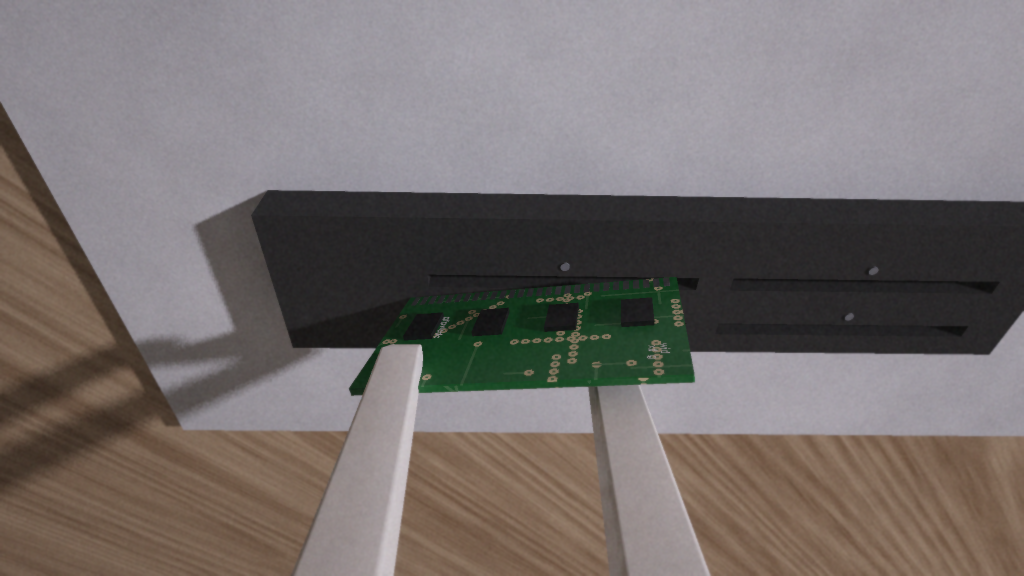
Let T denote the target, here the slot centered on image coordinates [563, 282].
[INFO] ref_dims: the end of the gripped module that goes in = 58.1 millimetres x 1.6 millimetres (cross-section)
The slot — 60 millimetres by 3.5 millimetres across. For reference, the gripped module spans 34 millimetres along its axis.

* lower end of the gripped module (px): (537, 290)
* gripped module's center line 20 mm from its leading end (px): (522, 341)
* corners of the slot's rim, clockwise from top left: (427, 274), (699, 278), (695, 290), (428, 287)
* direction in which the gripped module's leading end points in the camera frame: [0.17, -0.45, 0.88]
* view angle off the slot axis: 39°
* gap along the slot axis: 4.0 mm
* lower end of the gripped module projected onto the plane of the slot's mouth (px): (536, 279)
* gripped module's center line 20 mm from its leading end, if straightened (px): (541, 358)
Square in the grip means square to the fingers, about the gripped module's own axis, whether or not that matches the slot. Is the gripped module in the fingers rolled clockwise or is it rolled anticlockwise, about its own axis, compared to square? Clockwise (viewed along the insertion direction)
anticlockwise
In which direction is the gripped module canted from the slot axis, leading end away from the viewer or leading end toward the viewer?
away
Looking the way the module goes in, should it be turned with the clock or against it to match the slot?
With it
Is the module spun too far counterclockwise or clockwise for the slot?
Counterclockwise
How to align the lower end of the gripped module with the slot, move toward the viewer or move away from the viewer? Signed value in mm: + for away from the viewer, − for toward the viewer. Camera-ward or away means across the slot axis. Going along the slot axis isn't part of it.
1.7
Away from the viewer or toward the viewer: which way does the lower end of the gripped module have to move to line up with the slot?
away
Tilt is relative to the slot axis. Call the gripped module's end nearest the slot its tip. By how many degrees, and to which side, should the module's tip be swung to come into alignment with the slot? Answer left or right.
9 degrees, left
